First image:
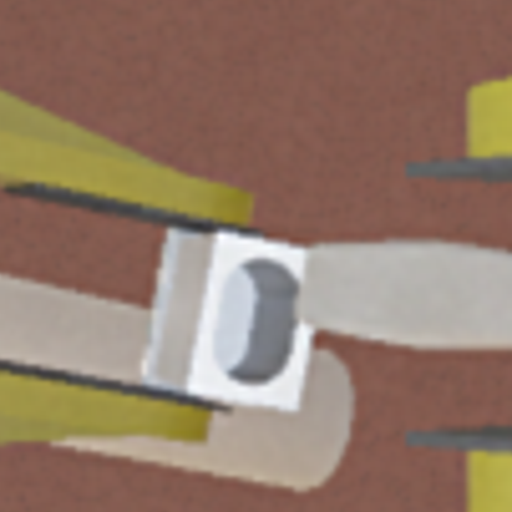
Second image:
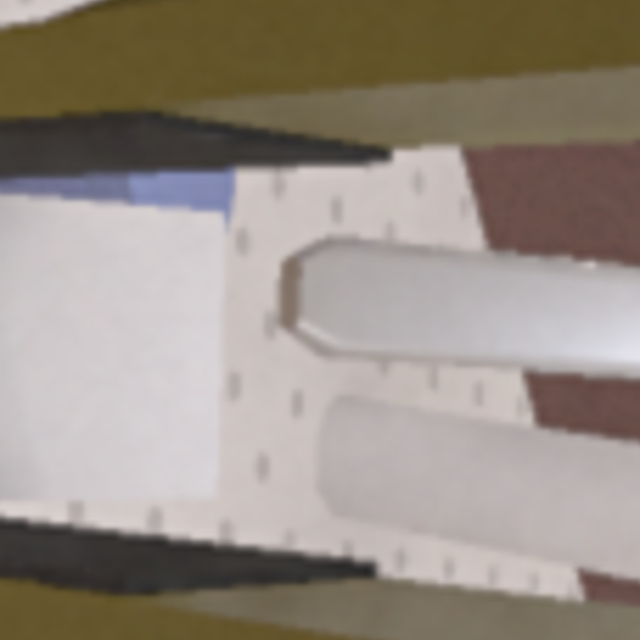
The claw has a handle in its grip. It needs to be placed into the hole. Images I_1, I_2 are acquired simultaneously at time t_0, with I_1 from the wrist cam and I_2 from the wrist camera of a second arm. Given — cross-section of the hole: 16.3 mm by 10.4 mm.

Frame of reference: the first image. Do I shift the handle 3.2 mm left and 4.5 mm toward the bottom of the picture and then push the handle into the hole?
Yes. It's already straight, so go ahead.
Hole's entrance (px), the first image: (257, 321)
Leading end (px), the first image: (309, 285)
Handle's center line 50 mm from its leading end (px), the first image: (416, 293)
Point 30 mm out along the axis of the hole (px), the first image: (304, 326)
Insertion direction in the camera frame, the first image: [-0.18, 0.05, 0.98]
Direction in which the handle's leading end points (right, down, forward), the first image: [-0.17, 0.03, 0.98]
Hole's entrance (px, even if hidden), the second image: (147, 352)
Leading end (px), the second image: (289, 293)
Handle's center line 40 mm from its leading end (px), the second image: (617, 320)
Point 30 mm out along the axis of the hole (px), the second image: (428, 364)
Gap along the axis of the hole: 16.7 mm
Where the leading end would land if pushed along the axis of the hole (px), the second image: (127, 283)
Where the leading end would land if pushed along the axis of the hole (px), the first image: (282, 285)
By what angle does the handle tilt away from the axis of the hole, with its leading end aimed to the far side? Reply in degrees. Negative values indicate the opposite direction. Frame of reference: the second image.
0
